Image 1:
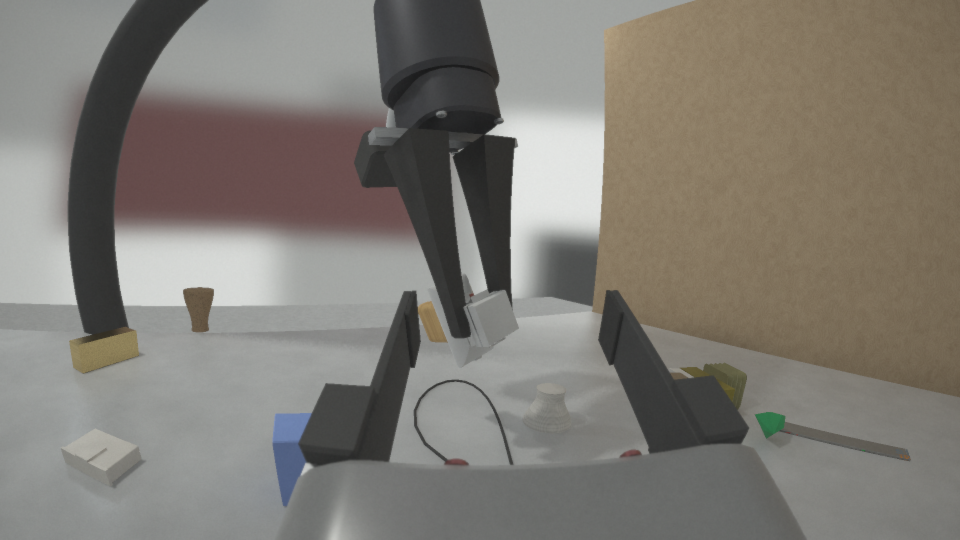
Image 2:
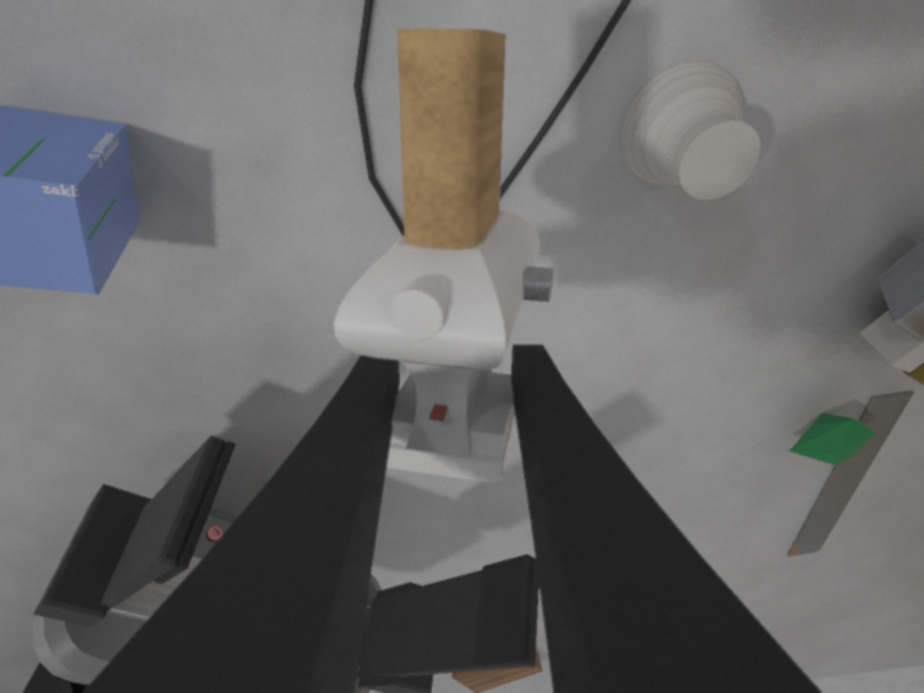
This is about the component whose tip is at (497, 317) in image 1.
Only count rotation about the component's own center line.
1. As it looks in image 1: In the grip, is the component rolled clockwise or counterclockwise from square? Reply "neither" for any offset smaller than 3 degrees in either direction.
Counterclockwise

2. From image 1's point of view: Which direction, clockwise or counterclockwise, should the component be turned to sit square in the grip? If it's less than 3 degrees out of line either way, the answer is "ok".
Clockwise

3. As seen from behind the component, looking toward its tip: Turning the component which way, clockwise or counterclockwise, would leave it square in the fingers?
Counterclockwise

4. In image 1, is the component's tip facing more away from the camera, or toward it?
Toward
